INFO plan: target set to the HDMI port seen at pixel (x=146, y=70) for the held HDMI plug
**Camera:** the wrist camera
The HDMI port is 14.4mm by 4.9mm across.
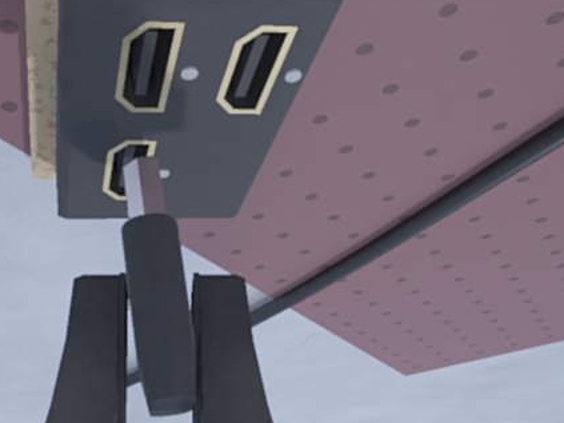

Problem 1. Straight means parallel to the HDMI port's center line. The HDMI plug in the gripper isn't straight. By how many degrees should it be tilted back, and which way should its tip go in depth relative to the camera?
4.6°, tip away from the camera
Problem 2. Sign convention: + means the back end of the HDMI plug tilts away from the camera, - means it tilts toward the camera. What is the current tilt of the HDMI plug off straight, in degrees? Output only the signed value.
+4.6
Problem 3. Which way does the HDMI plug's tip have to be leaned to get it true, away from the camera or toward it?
Away
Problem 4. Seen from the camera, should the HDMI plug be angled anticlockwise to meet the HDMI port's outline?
No
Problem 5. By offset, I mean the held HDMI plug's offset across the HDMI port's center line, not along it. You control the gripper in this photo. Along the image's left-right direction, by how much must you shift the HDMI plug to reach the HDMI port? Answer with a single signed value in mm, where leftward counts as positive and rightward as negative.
-1.9 mm
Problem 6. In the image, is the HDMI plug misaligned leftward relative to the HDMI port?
Yes
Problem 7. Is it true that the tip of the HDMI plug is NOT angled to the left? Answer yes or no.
no
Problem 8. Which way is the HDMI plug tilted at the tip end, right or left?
Left
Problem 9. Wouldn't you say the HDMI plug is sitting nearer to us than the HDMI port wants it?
No
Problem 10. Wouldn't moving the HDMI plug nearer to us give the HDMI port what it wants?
Yes
